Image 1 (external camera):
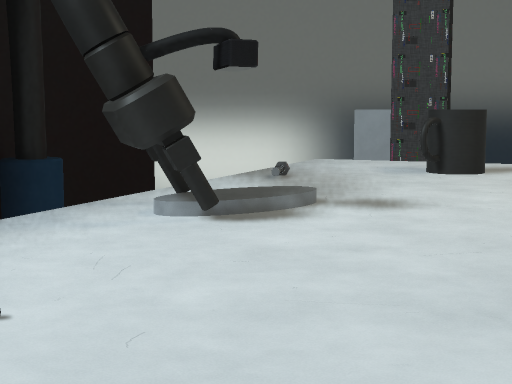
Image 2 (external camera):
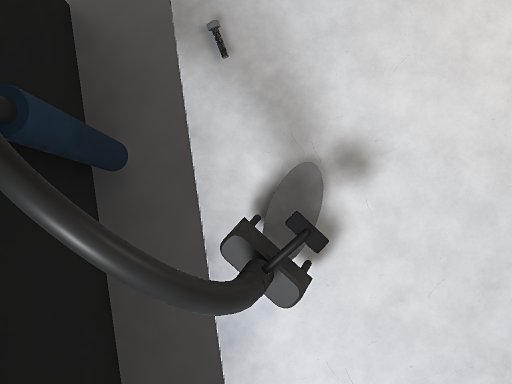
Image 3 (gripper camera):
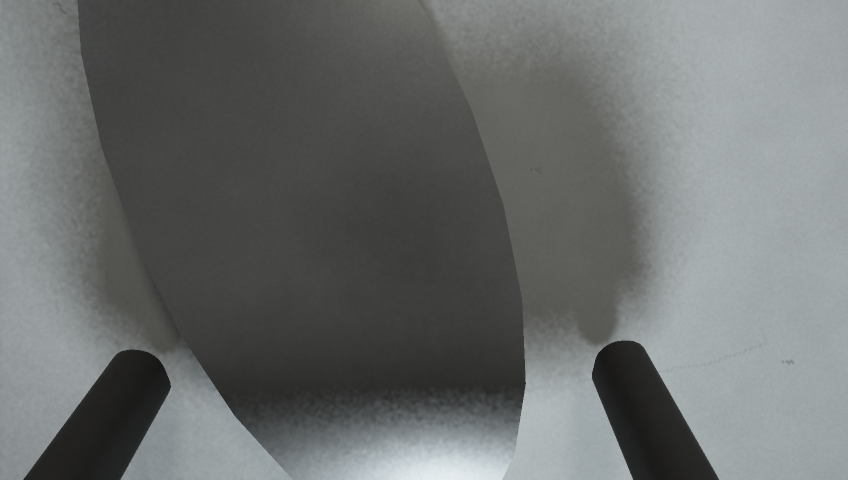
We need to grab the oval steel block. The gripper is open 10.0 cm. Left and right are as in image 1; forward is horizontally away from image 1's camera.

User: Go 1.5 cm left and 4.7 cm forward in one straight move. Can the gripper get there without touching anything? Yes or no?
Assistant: No
